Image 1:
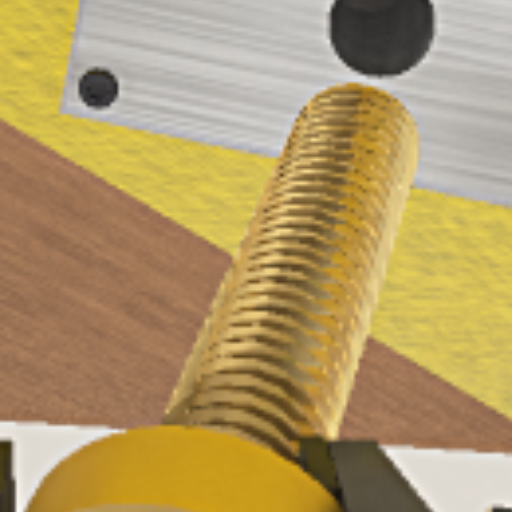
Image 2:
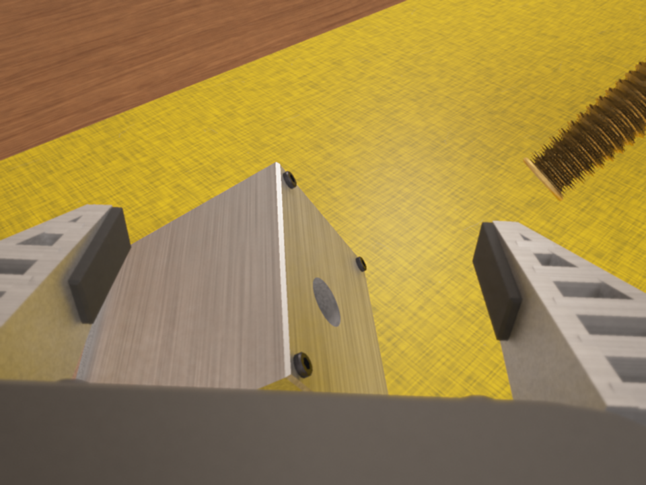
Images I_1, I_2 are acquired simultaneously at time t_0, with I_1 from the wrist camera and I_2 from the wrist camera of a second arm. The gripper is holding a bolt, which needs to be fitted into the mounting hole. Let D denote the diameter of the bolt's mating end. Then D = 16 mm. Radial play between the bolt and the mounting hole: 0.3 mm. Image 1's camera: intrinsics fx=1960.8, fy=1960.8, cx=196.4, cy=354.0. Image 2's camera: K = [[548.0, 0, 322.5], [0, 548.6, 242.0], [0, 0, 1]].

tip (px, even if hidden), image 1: (356, 140)
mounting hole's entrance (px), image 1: (381, 24)
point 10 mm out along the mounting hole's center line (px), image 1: (384, 36)
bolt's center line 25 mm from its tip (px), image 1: (321, 234)
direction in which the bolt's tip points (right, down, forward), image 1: [0.22, -0.50, 0.83]
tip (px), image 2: (540, 181)
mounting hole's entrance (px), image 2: (326, 301)
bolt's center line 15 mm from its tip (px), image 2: (587, 143)
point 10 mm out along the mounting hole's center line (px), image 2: (355, 288)
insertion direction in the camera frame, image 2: [-0.85, 0.42, 0.31]
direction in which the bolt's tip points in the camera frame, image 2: [-0.69, 0.63, 0.35]
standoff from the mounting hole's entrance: 70.8 mm
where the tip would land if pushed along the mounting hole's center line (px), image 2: (320, 284)
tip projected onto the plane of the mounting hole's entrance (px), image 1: (345, 35)
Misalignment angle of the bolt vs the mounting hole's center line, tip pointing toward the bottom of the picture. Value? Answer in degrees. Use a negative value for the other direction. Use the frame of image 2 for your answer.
14
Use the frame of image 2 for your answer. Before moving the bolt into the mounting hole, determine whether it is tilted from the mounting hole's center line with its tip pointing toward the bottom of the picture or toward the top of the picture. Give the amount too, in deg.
14° down
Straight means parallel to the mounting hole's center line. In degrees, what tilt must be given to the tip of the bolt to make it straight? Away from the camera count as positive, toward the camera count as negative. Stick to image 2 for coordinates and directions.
-4°
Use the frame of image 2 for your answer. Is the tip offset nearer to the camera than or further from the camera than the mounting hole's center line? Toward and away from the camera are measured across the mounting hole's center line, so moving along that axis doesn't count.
further
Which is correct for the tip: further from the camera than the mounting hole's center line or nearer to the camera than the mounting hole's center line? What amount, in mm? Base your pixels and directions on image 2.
1.5 mm further
